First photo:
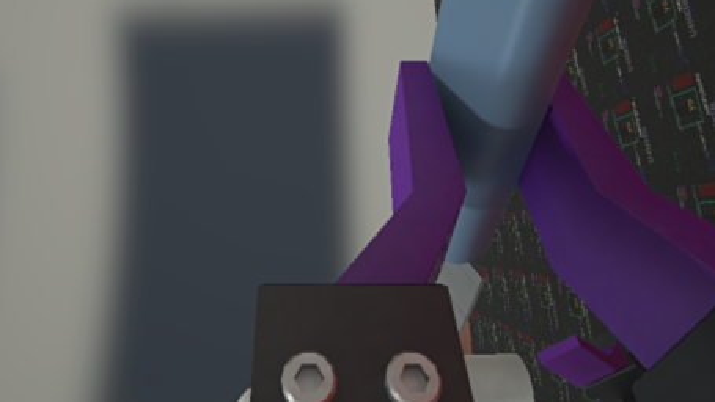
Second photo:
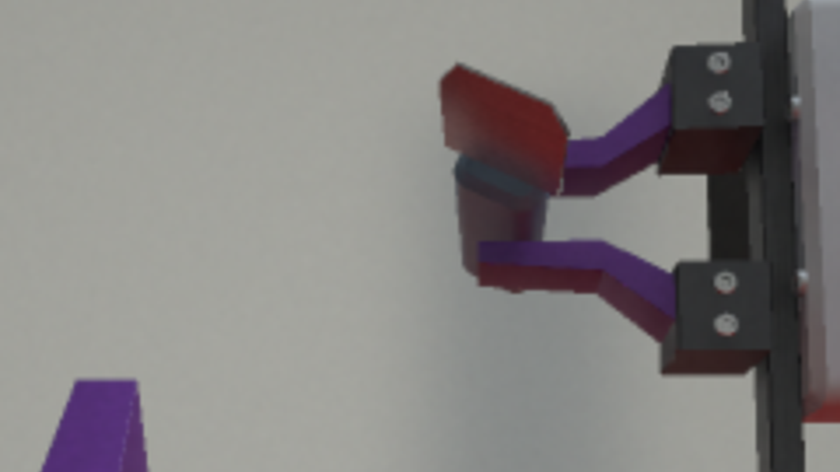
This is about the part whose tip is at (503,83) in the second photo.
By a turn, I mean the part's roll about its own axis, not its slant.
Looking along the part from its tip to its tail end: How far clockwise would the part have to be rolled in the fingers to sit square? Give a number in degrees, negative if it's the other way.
-27.2
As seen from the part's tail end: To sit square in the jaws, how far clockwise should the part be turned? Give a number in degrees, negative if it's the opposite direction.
27.2
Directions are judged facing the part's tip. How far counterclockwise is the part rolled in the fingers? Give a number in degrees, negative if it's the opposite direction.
-27.2
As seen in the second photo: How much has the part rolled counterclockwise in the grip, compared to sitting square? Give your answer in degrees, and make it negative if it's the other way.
-27.2
